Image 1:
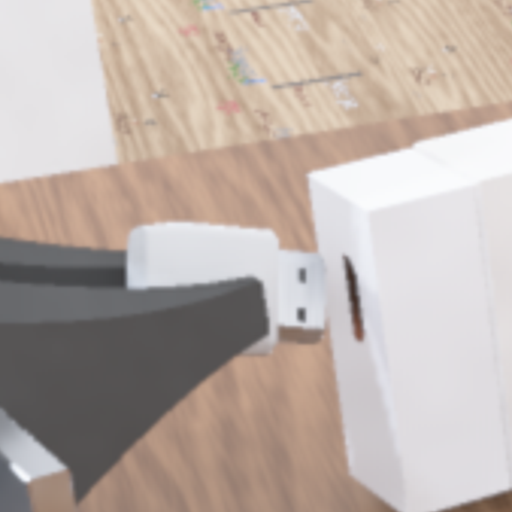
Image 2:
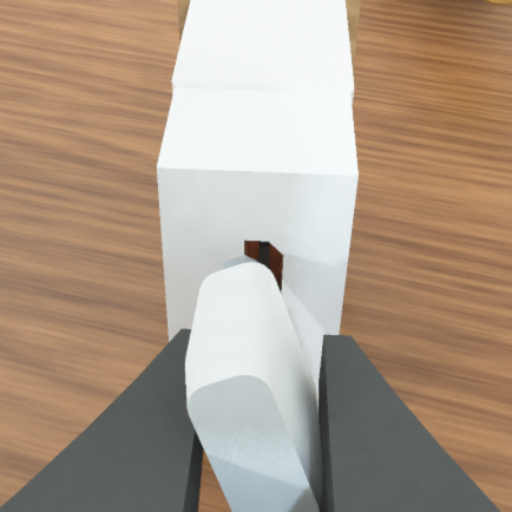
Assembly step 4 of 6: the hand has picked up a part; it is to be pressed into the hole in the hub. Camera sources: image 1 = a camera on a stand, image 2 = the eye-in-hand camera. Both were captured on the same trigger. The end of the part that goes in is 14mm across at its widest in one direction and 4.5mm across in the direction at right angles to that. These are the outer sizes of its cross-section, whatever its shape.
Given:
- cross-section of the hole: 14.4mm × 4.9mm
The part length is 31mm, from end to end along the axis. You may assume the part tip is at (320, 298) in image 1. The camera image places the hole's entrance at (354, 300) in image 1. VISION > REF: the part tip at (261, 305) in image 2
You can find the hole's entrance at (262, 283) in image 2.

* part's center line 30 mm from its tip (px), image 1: (140, 283)
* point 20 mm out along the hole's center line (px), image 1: (236, 331)
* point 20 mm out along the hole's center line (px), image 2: (256, 410)
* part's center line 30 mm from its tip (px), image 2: (255, 457)
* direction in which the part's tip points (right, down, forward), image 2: [0.01, -0.34, 0.94]
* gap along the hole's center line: 5.6 mm
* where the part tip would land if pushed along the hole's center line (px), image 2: (262, 274)
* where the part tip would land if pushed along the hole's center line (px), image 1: (353, 290)
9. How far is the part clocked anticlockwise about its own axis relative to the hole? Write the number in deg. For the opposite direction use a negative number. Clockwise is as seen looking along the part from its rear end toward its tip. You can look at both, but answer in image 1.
21
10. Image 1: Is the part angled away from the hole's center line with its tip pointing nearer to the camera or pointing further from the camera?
further
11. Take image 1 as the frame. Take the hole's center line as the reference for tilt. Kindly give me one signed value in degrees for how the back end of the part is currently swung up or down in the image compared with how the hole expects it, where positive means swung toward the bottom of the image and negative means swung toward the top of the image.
-18°
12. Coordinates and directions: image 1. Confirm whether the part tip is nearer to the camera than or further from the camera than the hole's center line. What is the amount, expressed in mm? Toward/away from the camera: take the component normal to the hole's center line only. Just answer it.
nearer, 0.5 mm
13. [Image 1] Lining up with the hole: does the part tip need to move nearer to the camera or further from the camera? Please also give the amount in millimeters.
further, 0.5 mm
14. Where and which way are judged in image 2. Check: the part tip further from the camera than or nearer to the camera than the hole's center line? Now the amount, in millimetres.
nearer, 1.7 mm
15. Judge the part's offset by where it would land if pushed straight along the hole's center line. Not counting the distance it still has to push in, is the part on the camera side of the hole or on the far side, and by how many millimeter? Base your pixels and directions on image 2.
On the camera side, 1.7 mm.
